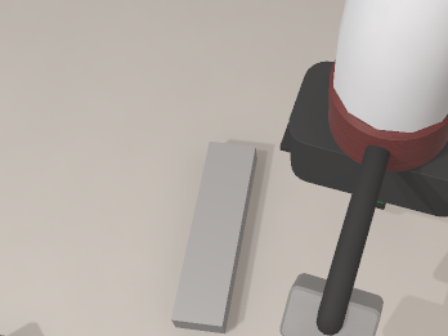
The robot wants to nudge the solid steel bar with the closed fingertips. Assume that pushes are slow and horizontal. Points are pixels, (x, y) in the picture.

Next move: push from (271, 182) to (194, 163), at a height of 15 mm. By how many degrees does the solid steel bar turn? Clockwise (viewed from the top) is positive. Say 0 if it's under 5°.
-36
